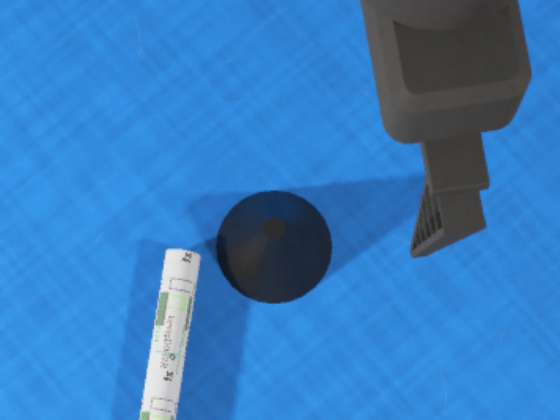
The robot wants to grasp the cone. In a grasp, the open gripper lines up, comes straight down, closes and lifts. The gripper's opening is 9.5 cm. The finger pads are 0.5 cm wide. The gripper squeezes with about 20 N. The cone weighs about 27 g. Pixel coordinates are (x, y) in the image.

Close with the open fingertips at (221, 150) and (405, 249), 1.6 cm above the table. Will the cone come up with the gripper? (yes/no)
no
